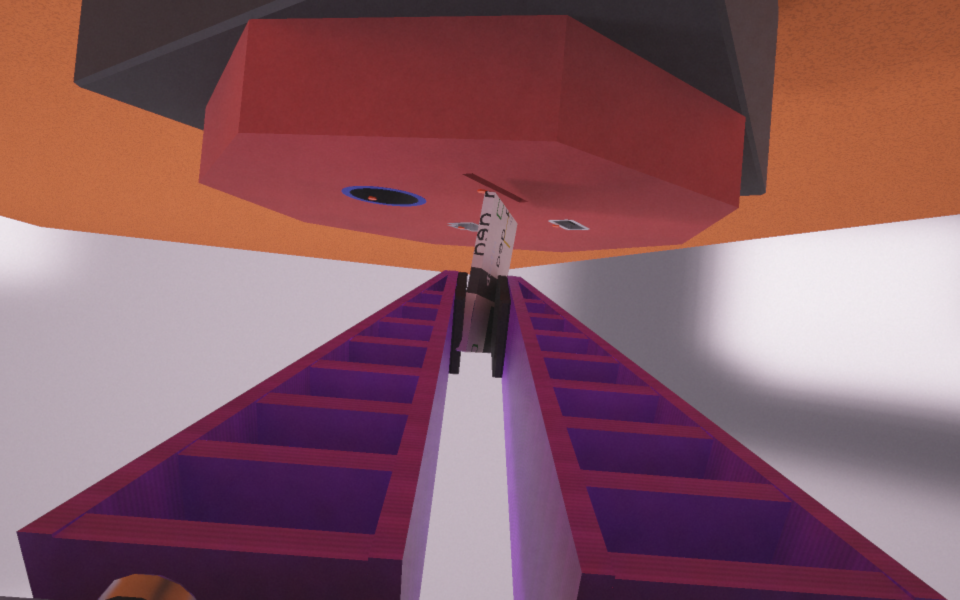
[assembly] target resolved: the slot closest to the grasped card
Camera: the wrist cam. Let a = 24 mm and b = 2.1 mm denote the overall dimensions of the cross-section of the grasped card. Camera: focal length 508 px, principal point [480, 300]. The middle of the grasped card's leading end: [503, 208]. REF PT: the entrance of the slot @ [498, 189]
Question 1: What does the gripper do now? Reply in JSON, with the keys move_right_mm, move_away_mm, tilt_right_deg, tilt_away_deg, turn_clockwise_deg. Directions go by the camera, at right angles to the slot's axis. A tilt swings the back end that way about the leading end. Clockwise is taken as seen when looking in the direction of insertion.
{"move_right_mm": -1.4, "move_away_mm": -2.2, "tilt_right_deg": 5, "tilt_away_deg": 3, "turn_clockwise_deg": -17}
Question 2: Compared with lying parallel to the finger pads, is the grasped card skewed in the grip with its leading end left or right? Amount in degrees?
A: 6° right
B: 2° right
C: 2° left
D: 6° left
A
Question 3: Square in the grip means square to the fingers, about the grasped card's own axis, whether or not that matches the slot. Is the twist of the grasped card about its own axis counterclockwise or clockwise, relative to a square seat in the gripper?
Counterclockwise
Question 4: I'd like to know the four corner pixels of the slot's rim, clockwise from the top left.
[461, 174], [472, 173], [529, 202], [519, 202]
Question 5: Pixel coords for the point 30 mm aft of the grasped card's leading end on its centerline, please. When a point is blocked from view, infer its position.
[478, 343]
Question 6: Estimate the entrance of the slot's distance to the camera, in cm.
11.2 cm
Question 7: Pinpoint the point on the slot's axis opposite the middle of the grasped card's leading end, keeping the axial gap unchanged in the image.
[496, 205]
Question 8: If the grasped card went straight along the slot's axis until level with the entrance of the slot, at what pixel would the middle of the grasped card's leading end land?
[504, 192]
